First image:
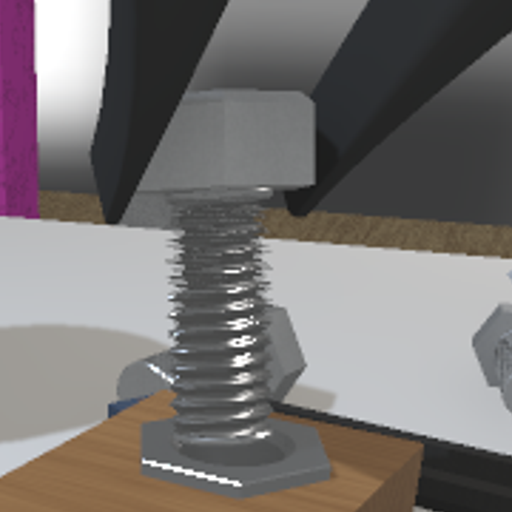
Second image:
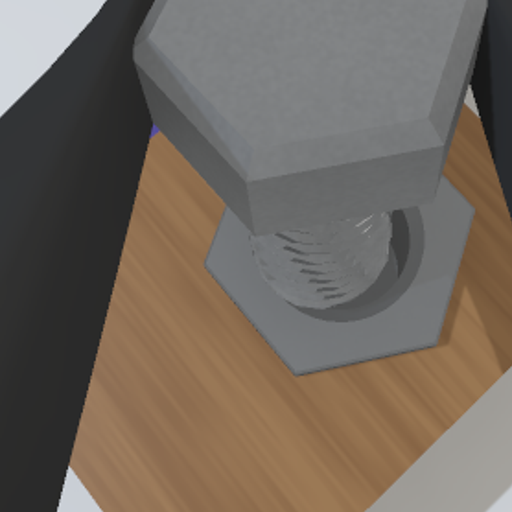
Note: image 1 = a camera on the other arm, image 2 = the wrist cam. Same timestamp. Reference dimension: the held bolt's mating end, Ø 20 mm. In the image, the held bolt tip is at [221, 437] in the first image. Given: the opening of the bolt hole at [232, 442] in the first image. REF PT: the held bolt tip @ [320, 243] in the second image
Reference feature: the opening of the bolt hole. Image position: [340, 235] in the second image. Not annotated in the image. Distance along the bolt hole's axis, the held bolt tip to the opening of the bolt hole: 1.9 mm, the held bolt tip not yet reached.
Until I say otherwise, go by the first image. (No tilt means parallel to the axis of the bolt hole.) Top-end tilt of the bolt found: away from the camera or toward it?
The top end is tilted 10° away from the camera.
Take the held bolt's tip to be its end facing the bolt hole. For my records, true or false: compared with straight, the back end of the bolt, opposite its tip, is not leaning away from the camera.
False
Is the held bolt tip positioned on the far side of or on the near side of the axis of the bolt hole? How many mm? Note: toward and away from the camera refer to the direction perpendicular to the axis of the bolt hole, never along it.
2.5 mm to the near side
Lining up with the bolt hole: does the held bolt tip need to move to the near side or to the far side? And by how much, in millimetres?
2.5 mm to the far side
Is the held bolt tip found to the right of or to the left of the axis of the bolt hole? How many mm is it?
2.1 mm left
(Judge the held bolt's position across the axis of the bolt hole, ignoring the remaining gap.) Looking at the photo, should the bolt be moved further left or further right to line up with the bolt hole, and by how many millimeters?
Further right, 2.1 mm
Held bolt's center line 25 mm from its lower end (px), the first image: [219, 300]
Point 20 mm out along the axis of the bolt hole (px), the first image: [239, 339]
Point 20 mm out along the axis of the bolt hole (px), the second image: [342, 204]
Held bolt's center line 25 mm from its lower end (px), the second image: [317, 165]
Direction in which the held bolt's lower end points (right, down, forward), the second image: [0.00, 0.55, 0.83]
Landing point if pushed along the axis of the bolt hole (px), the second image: [320, 246]
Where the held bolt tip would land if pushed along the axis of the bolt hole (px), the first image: [221, 446]
